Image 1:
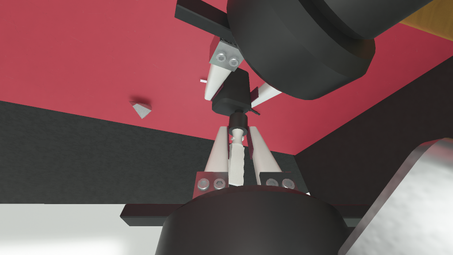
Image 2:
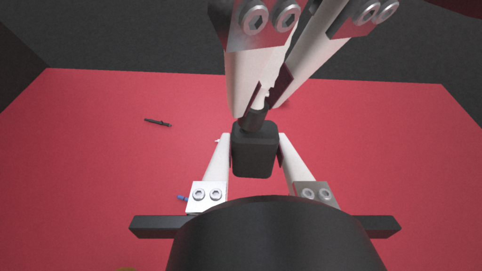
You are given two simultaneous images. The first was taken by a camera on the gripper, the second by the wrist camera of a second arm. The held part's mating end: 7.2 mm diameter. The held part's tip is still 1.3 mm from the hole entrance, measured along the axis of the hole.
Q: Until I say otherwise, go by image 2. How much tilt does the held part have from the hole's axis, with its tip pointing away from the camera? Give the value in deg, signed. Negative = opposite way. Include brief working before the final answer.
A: Tip at [247, 129]
30 mm back along its center line: [260, 88]
If it were straight, that would be at [249, 83]
The difference has a component of 3.0 px closer to the camera
At about 0.87 px/mm, that's 3.0 / 0.87 = 3.4 mm
Its rear end leans asin(3.4 / 30) = 7° that way, so its tip points farther from the camera
So: 7
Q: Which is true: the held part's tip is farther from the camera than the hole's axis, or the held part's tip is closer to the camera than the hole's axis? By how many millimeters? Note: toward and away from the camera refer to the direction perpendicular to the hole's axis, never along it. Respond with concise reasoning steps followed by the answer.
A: Image 2: tip at [247, 129], hole at [245, 130]
Image 1: tip at [238, 111], hole at [239, 111]
Let g be the gap along the axis, d the offset away from image 2's camera, and s the offset to the right in image 2
s ≈ 1.4 mm
In image 2 it looks 0.1 mm out along the axis: 0.77 g + 0.63 d - 0.01 s = 0.1
In image 1 it looks -0.3 mm across the axis (right is positive): -0.58 d - 0.81 s = -0.3
Solving: g = 1.3 mm, d = -1.4 mm
So: 1.4 mm closer
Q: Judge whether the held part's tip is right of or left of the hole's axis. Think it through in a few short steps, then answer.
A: Tip at [247, 129], hole at [245, 130]
Gap along the axis ≈ 1.3 mm
Pushed straight in, it lands at [247, 131]
Its miss has a component of 2.2 px right
Scale that way ≈ 1.57 px/mm
Offset = 2.2 / 1.57 = 1.4 mm
So: Right
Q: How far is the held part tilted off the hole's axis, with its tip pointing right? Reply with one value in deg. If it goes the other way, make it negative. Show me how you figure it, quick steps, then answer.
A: Tip at [247, 129]
30 mm back along its center line: [260, 88]
If it were straight, that would be at [249, 83]
The difference has a component of 10.9 px right
At about 2.02 px/mm, that's 10.9 / 2.02 = 5.4 mm
Its rear end leans asin(5.4 / 30) = 10° that way, so its tip points left
So: -10
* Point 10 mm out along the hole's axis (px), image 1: [239, 122]
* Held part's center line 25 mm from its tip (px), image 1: [237, 136]
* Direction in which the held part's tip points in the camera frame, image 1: [0.10, -0.84, 0.54]
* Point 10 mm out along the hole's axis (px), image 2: [245, 117]
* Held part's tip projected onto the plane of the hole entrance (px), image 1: [238, 110]
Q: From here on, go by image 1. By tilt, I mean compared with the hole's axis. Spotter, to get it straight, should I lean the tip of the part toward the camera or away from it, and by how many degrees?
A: Toward the camera, 11°
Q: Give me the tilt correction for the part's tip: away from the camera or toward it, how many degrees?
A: Toward the camera, 11°
